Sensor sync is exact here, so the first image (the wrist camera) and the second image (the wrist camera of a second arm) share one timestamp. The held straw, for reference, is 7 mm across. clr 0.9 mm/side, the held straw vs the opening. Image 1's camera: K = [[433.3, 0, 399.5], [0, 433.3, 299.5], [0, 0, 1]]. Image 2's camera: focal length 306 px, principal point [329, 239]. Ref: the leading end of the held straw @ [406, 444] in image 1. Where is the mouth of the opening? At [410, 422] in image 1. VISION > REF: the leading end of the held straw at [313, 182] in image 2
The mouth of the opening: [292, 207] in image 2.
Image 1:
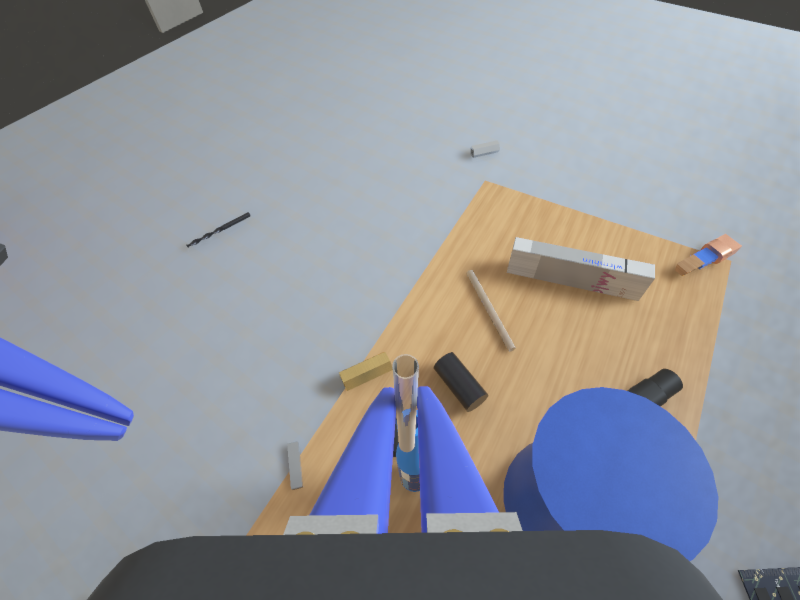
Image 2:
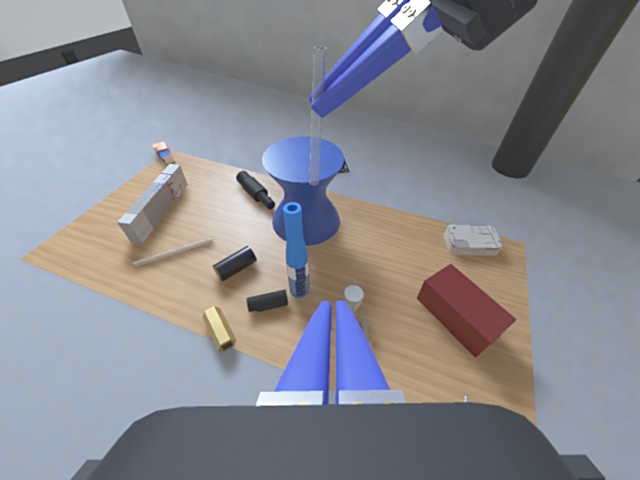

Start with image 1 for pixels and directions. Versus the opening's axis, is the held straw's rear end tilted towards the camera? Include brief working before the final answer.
Lower end at [406, 444]
50 mm back along its center line: [406, 411]
If it were straight, that would be at [402, 402]
The difference has a component of 8.6 px towards the camera
At about 2.78 px/mm, that's 8.6 / 2.78 = 3.1 mm
Its rear end leans asin(3.1 / 50) = 4° that way, so its lower end points away from the camera
So: yes
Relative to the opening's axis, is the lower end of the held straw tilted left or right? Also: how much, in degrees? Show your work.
Lower end at [406, 444]
50 mm back along its center line: [406, 411]
If it were straight, that would be at [402, 402]
The difference has a component of 3.2 px right
At about 2.88 px/mm, that's 3.2 / 2.88 = 1.1 mm
Its rear end leans asin(1.1 / 50) = 1° that way, so its lower end points left
So: left, 1 degree
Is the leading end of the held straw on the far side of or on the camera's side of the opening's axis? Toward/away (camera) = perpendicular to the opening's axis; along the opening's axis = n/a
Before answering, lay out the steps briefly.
Image 1: lower end at [406, 444], opening at [410, 422]
Image 2: lower end at [313, 182], opening at [292, 207]
Let g be the gap along the axis, d the offset away from image 1's camera, and s the offset to the right in image 1
s ≈ -2.8 mm
In image 1 it looks -9.2 mm out along the axis: 0.32 g + 0.95 d + 0.02 s = -9.2
In image 2 it looks 18.0 mm out along the axis: 0.75 g - 0.06 d + 0.66 s = 18.0
Solving: g = 25.0 mm, d = -18.1 mm
So: camera's side
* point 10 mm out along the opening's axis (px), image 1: [410, 415]
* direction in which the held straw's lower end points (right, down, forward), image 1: [0.02, 0.51, 0.86]
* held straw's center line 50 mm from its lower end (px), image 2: [316, 119]
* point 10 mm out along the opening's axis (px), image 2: [291, 198]
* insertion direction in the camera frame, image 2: [-0.02, 0.67, 0.74]
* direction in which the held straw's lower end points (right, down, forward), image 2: [-0.08, 0.70, 0.71]
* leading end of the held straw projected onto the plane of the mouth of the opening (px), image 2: [314, 207]
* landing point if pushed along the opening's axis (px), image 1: [408, 458]
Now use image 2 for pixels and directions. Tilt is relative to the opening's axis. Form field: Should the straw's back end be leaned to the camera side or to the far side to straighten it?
The back end should be leaned 2° to the camera side.
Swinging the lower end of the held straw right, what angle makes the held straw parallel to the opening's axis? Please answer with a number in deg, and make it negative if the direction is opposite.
+3
